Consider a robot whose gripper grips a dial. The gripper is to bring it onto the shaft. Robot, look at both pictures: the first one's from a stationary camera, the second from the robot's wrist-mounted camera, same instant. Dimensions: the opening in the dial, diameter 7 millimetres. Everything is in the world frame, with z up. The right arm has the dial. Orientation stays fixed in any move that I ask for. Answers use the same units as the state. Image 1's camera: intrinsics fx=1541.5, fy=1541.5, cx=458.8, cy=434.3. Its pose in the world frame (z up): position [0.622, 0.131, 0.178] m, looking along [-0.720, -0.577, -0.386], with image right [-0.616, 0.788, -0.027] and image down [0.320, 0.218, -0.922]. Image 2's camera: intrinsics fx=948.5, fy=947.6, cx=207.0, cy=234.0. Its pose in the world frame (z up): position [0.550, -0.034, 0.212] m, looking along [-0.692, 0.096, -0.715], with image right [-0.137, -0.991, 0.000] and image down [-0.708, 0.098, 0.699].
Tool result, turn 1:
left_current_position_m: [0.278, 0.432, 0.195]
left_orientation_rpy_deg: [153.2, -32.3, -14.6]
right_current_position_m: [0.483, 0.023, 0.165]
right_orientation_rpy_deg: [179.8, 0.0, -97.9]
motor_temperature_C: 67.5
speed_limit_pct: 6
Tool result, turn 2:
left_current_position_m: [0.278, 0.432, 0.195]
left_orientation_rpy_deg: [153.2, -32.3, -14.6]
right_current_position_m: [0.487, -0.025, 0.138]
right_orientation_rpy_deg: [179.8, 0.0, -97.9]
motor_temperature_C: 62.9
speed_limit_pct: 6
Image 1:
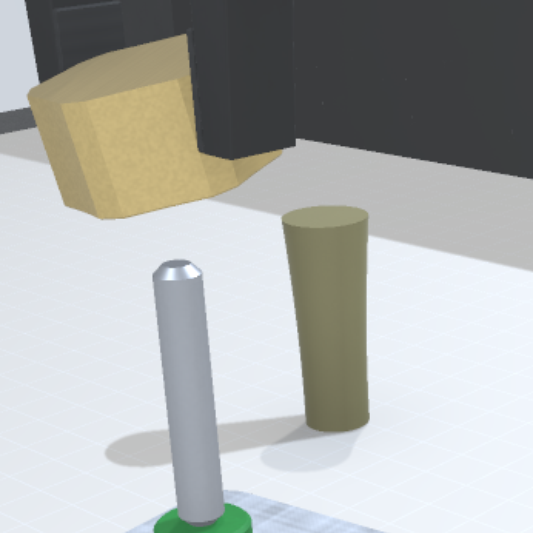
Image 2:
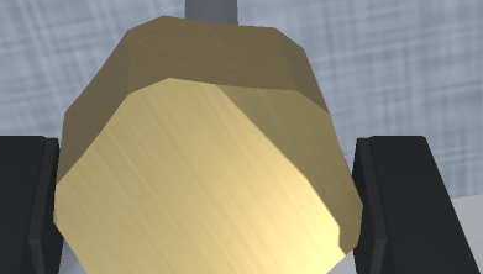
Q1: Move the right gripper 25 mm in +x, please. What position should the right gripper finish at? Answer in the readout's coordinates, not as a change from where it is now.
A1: [0.512, -0.025, 0.138]
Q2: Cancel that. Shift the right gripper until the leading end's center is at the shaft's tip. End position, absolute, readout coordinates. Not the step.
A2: [0.487, -0.026, 0.126]
